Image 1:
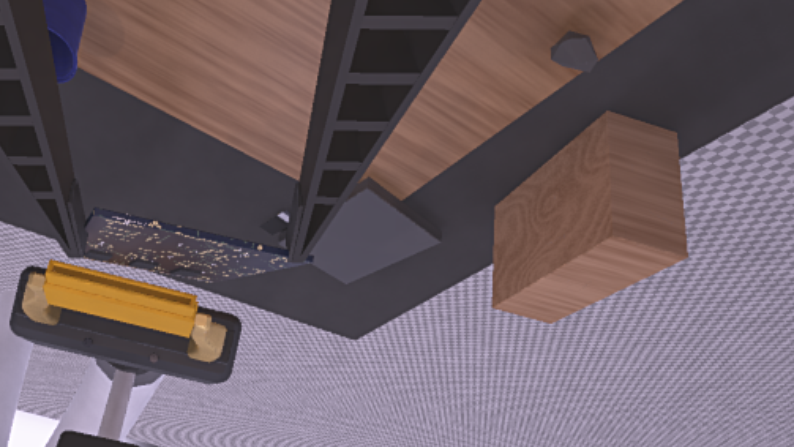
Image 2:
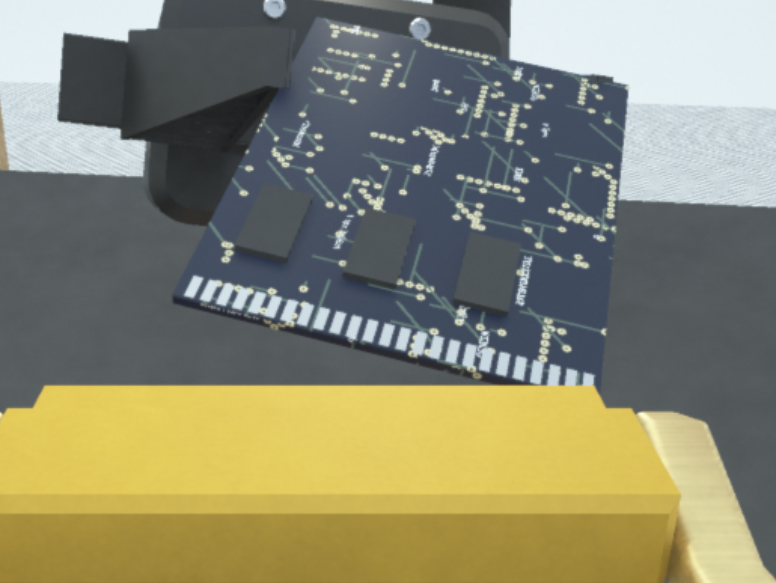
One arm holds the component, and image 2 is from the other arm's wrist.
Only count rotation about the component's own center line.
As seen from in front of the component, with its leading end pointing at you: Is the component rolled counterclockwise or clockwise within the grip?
counterclockwise
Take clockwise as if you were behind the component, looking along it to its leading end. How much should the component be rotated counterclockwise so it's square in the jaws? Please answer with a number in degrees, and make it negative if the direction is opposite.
+7
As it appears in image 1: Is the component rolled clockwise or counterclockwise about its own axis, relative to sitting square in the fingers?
clockwise
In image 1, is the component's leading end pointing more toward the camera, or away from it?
away
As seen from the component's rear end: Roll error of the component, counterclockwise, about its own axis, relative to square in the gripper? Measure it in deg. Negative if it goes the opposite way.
-7
